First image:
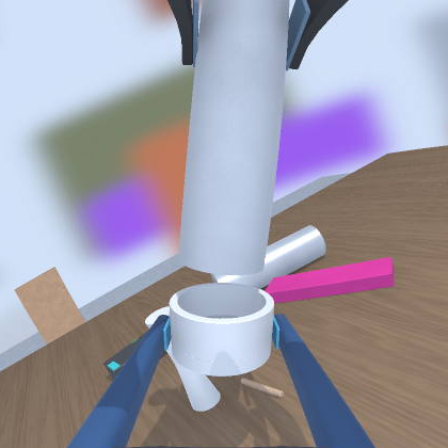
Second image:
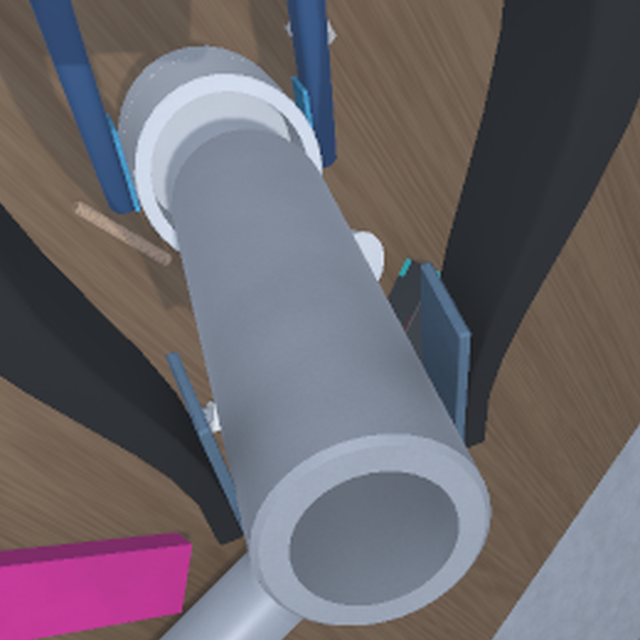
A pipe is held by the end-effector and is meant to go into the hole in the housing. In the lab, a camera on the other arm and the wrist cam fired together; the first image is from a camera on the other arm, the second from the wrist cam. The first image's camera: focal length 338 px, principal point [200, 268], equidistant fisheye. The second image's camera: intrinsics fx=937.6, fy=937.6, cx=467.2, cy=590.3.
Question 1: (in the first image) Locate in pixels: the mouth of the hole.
[221, 299]
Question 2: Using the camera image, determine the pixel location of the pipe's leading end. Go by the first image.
[221, 261]
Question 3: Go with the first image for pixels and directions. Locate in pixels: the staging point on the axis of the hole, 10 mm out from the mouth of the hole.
[221, 279]
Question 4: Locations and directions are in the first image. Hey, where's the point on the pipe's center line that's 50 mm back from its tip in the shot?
[232, 153]
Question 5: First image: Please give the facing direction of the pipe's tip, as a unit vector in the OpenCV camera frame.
[-0.09, 0.95, 0.29]
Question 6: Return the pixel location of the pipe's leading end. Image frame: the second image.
[252, 211]
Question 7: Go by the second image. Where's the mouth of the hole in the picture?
[232, 177]
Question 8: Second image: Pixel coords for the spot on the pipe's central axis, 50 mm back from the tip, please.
[286, 302]
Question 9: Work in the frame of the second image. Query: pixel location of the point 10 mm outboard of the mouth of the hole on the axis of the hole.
[241, 191]
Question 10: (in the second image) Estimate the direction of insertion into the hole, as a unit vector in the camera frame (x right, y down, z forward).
[-0.40, -0.64, 0.65]
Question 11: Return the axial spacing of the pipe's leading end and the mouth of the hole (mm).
18.1 mm
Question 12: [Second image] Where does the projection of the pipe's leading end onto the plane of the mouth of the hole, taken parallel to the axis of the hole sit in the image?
[235, 185]
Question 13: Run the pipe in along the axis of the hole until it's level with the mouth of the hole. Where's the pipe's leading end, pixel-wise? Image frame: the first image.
[221, 297]
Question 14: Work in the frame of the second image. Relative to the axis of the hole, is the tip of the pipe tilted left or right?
Right
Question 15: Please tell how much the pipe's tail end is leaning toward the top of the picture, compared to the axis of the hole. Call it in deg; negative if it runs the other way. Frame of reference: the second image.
0
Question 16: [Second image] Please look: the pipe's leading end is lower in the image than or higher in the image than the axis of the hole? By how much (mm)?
Lower, 2.3 mm
